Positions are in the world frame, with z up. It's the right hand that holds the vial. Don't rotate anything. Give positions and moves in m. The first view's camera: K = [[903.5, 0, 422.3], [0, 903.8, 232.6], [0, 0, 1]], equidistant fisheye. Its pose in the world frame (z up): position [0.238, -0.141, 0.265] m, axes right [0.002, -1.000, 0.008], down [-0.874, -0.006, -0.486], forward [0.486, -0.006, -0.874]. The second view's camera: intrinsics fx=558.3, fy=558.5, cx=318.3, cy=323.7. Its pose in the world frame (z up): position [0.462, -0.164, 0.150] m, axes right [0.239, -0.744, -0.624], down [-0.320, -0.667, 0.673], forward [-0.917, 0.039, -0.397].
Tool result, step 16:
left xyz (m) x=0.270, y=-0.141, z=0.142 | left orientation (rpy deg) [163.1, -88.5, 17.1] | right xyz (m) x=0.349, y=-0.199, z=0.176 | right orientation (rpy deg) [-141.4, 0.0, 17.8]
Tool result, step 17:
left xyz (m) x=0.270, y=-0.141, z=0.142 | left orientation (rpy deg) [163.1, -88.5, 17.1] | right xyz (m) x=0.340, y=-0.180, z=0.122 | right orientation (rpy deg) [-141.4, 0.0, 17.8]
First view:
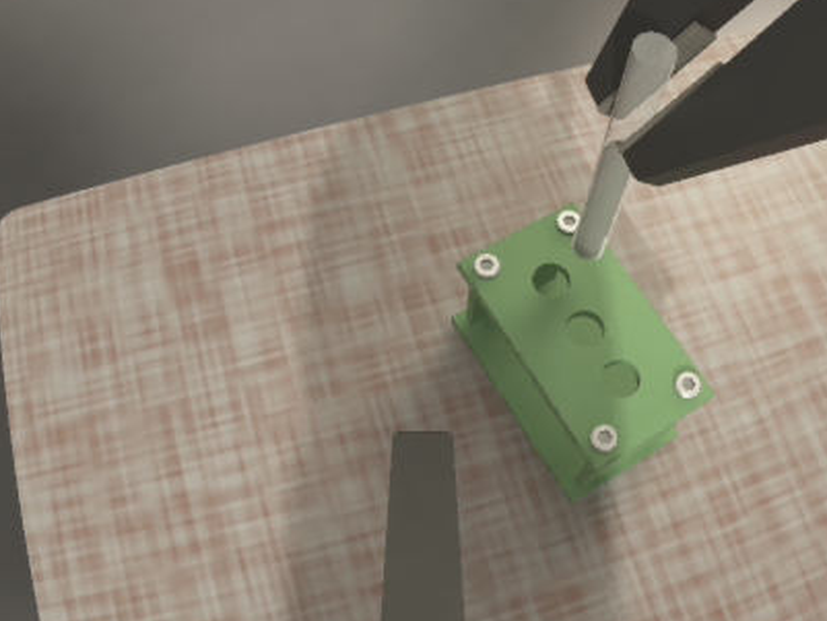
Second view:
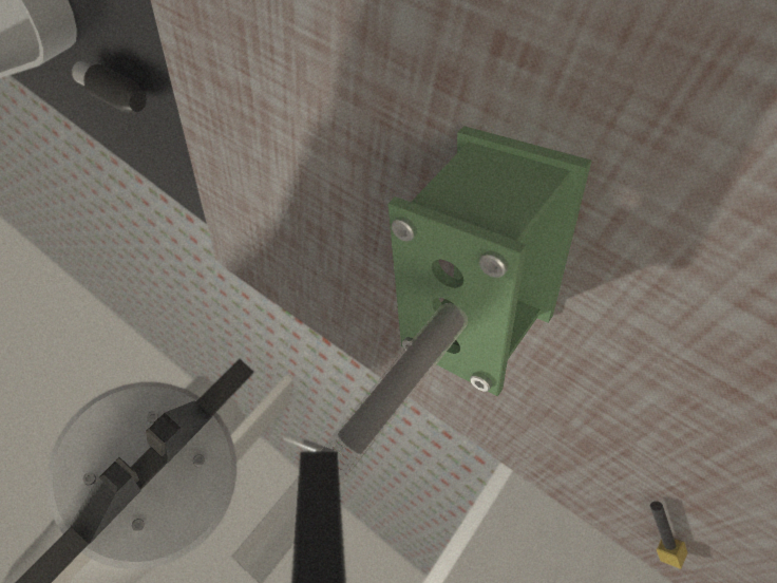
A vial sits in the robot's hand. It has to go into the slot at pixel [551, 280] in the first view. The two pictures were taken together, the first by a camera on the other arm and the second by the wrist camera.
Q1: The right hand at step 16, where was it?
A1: x=0.349, y=-0.199, z=0.176

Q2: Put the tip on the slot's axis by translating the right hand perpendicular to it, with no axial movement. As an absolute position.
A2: x=0.336, y=-0.172, z=0.122
